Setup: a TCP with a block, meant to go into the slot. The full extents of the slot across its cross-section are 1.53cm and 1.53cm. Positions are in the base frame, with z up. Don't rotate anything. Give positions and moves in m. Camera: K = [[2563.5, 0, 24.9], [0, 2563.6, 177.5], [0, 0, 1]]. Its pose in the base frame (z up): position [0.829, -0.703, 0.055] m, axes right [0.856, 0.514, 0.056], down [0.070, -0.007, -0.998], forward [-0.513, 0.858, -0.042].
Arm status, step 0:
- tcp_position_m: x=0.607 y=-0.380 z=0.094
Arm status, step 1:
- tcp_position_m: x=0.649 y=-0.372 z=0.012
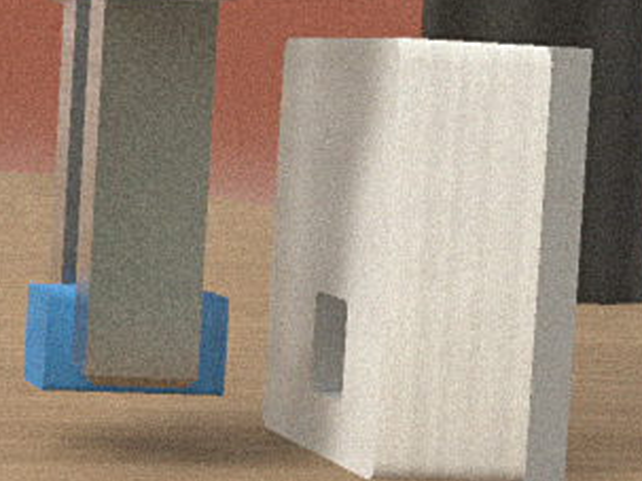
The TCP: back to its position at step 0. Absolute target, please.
x=0.607 y=-0.380 z=0.094

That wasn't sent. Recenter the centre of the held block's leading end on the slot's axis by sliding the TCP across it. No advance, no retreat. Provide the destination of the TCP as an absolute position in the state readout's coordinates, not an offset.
x=0.649 y=-0.372 z=0.012
